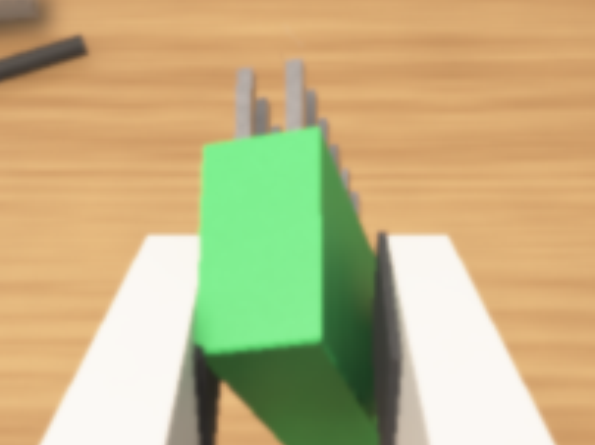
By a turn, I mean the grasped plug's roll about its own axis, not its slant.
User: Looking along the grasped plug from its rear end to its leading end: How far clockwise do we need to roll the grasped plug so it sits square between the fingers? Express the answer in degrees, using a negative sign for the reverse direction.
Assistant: 15
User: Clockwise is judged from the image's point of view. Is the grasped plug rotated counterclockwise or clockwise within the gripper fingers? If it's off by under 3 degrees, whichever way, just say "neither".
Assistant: Counterclockwise
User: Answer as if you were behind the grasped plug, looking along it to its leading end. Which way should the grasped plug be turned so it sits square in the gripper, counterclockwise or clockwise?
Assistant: Clockwise
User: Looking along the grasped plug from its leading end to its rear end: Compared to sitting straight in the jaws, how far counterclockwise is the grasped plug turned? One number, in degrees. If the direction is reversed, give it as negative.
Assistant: -15
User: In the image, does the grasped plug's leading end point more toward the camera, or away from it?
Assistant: Away
